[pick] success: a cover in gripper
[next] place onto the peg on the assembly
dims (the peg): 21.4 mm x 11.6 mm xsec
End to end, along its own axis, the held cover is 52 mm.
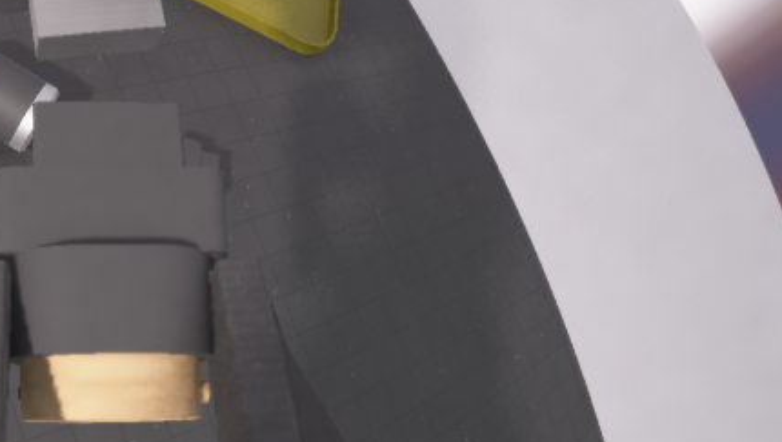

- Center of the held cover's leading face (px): [104, 119]
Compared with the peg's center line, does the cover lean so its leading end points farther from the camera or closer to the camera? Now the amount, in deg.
Farther, 10 deg
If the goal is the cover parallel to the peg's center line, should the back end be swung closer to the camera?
No
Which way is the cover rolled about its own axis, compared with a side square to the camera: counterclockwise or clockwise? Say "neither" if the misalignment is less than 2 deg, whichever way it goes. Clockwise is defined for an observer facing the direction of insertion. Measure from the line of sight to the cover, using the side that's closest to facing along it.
Clockwise
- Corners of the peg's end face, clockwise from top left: [38, 37], [165, 25], [153, 50], [36, 61]
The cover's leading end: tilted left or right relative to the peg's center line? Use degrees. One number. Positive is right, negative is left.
6
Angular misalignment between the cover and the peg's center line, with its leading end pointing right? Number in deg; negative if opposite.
6
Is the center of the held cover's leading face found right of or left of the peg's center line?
Left
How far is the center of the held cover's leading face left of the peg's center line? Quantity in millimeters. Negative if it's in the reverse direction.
1
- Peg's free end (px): [99, 43]
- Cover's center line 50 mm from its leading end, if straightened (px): [140, 401]
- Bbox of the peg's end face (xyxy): [36, 25, 165, 61]
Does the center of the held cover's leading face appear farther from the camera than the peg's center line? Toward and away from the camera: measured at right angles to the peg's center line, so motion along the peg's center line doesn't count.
Yes
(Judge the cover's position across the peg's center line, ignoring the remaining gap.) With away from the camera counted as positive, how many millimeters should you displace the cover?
-8 mm
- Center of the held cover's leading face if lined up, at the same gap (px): [108, 107]
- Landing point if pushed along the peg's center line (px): [95, 59]
